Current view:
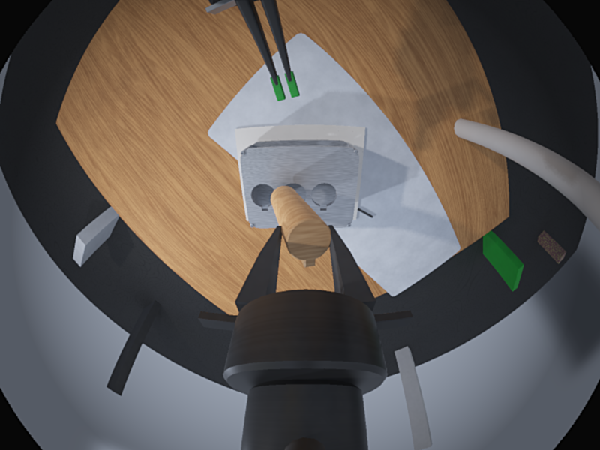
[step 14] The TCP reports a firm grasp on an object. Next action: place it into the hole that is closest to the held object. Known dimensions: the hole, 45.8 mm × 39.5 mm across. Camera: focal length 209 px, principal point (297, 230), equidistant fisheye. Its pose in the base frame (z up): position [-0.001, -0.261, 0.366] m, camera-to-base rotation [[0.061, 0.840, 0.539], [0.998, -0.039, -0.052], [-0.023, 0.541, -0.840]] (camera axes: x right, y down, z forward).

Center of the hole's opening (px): (293, 195)
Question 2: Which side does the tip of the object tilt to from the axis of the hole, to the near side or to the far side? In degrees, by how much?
Far side, 12°
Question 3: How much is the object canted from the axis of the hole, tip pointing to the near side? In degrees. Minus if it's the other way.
-12
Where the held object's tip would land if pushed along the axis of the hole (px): (284, 195)
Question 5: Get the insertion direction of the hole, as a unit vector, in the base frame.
[0.00, 0.00, -1.00]
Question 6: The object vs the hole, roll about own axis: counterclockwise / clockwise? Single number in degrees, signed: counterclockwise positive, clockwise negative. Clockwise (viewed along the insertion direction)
0
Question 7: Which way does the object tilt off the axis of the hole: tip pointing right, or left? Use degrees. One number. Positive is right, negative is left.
-12
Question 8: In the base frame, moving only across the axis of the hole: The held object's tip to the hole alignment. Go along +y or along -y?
+y
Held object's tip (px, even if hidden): (284, 198)
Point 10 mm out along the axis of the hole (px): (293, 198)
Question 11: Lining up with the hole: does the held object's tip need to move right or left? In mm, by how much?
Right, 13.0 mm
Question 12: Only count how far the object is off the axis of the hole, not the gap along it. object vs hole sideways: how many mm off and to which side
13.0 mm, left
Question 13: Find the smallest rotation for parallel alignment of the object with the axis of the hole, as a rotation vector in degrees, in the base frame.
[14, 9, 0]
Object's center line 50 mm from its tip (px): (290, 208)
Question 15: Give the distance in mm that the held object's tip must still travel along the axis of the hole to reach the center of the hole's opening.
Hard to tell from this far: about 0 to 25 mm. A closer look would help.
